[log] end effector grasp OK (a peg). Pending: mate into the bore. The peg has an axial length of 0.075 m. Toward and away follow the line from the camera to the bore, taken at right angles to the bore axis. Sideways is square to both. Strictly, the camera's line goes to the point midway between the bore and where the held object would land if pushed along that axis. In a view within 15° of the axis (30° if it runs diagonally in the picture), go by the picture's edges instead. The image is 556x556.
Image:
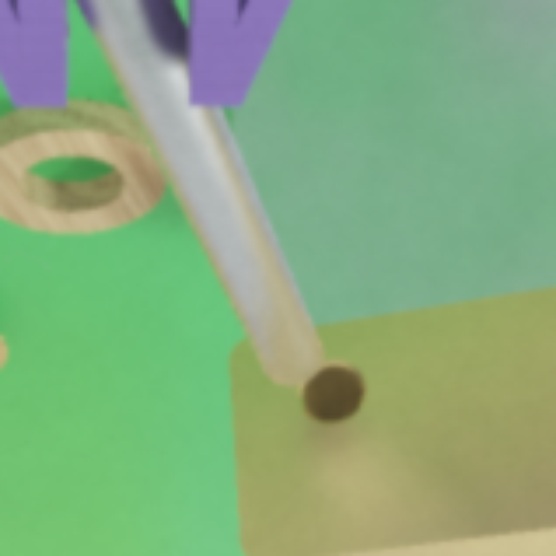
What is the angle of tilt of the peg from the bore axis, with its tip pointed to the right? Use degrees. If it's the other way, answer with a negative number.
-0.7
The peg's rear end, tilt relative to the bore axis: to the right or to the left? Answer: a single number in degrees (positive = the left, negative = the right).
-0.7
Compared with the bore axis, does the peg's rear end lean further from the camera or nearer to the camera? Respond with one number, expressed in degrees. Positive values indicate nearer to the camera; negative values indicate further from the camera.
-0.2
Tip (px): (292, 357)
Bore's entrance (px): (331, 392)
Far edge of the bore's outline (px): (319, 367)
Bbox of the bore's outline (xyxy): [301, 364, 362, 420]
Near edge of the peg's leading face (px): (304, 382)
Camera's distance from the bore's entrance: 19.7 cm
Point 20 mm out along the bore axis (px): (298, 322)
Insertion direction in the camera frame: [0.31, 0.40, 0.86]
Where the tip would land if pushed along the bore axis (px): (311, 395)
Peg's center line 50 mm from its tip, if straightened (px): (178, 130)
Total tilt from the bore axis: 0.8°
